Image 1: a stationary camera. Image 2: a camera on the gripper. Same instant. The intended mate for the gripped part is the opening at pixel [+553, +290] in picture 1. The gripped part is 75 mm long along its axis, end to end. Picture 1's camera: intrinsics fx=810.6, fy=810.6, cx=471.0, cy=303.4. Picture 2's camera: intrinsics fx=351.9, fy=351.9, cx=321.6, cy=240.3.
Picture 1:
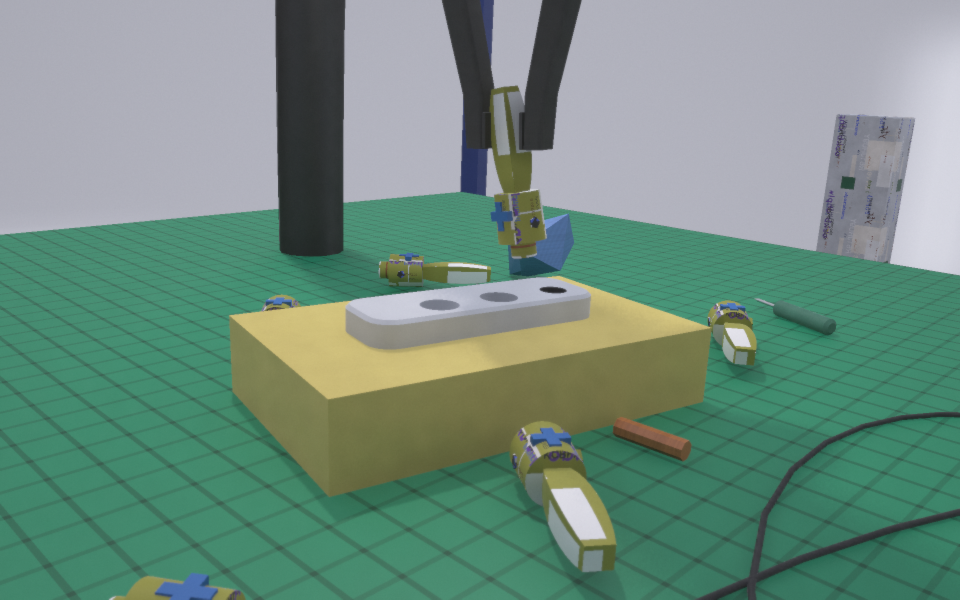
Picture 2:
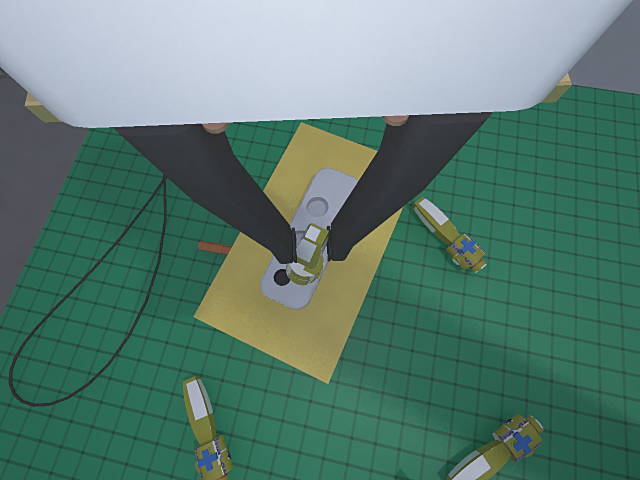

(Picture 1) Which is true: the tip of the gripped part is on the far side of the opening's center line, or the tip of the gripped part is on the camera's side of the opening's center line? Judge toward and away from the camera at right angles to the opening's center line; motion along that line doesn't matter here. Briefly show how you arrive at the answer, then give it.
Picture 1: lower end at [524, 256], opening at [553, 290]
Picture 2: lower end at [301, 271], opening at [282, 277]
Let g be the gap along the axis, d the offset away from picture 1's camera, and s the offset to the right in picture 1
s ≈ -13.8 mm
In picture 1 it looks 14.5 mm out along the axis: 0.97 g + 0.24 d = 14.5
In picture 2 it looks -4.1 mm out along the axis: 0.24 g - 0.96 d + 0.13 s = -4.1
Solving: g = 13.5 mm, d = 5.8 mm
=> Far side
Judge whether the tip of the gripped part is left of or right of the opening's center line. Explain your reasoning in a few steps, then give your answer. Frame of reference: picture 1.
Lower end at [524, 256], opening at [553, 290]
Gap along the axis ≈ 13.6 mm
Pushed straight in, it lands at [522, 285]
Its miss has a component of 30.4 px left
Scale that way ≈ 2.2 px/mm
Offset = 30.4 / 2.2 = 13.8 mm
=> Left
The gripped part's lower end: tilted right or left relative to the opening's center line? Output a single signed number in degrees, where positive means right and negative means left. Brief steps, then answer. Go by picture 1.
Lower end at [524, 256]
50 mm back along its center line: [511, 145]
If it were straight, that would be at [530, 144]
The difference has a component of 19.4 px left
At about 2.27 px/mm, that's 19.4 / 2.27 = 8.5 mm
Its back end leans asin(8.5 / 50) = 10° that way, so its lower end points right
=> 10
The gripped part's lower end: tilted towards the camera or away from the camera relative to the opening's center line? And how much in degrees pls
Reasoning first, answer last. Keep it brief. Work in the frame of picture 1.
If it were straight, the gripped part would be seen about 78° from end-on
It's seen about 82° from end-on
Its back end leans 82 - 78 = 4° away from the camera, so its lower end points towards the camera
=> Towards, 4°
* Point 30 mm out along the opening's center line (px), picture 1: [557, 224]
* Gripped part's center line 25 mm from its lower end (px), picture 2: [305, 261]
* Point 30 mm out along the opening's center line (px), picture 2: [275, 267]
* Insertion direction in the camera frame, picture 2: [0.03, 0.30, 0.95]
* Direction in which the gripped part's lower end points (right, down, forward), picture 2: [-0.15, 0.32, 0.94]
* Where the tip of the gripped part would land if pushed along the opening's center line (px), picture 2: [303, 275]
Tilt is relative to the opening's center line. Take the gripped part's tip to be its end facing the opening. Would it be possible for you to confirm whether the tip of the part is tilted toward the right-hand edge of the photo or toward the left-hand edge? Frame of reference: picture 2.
It is tilted toward the left-hand edge.
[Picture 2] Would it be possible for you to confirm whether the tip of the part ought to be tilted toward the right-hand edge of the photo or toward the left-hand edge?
It ought to be tilted toward the right-hand edge.
